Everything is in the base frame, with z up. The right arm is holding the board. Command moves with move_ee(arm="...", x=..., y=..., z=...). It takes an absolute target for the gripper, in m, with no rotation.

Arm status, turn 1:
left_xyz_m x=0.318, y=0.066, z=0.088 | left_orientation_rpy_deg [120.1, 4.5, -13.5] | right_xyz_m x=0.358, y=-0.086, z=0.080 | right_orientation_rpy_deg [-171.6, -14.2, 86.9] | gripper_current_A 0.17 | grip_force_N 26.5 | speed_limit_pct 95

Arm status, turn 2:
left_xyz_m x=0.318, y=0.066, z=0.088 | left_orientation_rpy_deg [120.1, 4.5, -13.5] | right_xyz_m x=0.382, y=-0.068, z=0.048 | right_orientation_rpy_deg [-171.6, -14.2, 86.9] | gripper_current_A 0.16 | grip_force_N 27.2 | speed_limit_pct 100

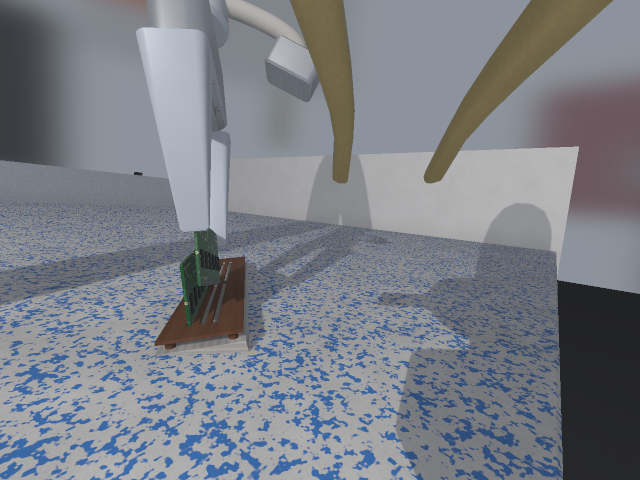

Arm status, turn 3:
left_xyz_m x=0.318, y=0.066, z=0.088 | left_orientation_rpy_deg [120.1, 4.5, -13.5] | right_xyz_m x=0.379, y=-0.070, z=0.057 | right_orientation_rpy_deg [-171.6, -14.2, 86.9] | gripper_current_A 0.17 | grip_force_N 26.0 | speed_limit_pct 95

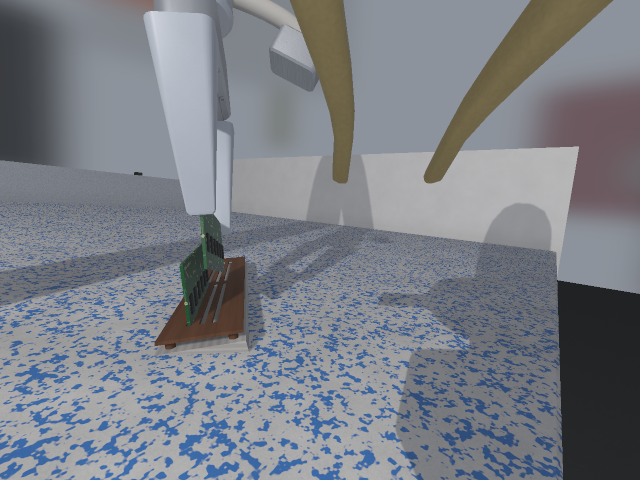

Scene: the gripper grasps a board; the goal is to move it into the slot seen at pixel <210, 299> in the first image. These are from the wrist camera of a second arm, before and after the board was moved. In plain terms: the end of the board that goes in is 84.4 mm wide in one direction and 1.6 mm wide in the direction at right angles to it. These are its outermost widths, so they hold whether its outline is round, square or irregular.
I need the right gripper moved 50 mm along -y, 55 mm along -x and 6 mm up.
move_ee(arm="right", x=0.324, y=-0.120, z=0.063)
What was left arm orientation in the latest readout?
[120.1, 4.5, -13.5]
